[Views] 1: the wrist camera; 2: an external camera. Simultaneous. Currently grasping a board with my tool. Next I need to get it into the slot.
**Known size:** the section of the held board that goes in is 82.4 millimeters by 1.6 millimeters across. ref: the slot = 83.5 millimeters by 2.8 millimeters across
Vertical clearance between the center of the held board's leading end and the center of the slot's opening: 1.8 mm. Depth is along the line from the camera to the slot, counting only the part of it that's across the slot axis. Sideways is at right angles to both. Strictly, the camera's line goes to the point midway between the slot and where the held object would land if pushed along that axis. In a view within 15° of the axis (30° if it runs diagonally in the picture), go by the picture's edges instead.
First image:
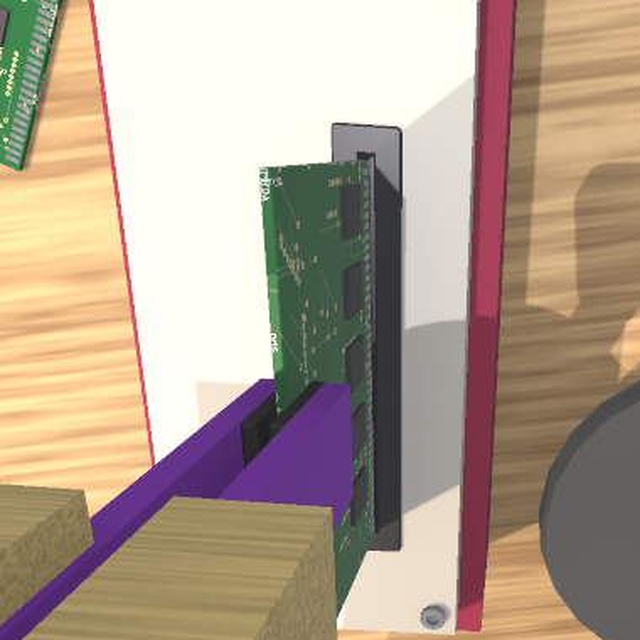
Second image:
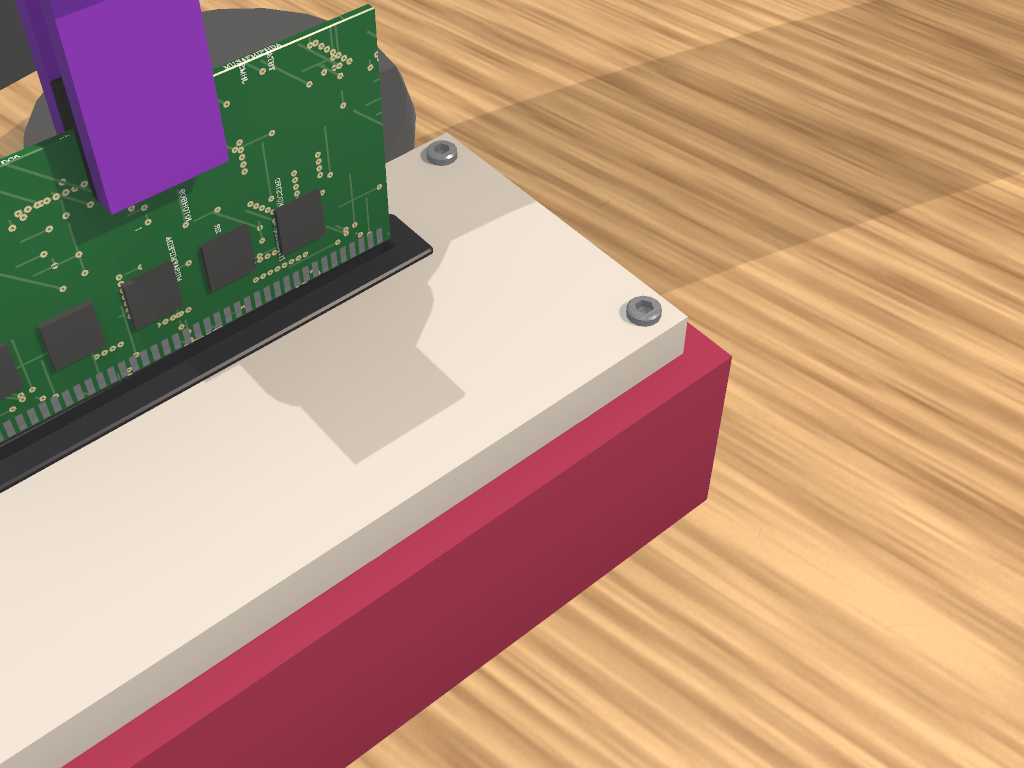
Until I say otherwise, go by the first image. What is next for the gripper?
It's lined up and straight, so slide it straight in.
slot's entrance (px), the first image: [369, 361]
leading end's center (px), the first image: [368, 365]
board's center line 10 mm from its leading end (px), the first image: [355, 381]
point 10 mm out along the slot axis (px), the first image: [358, 375]
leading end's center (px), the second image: [192, 338]
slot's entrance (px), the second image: [193, 347]
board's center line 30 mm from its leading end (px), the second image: [159, 206]
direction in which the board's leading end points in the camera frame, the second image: [-0.02, 0.65, 0.76]
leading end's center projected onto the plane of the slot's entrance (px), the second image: [195, 346]
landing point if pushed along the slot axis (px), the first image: [369, 363]
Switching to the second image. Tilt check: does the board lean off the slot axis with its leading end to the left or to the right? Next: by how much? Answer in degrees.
left, 1 degree
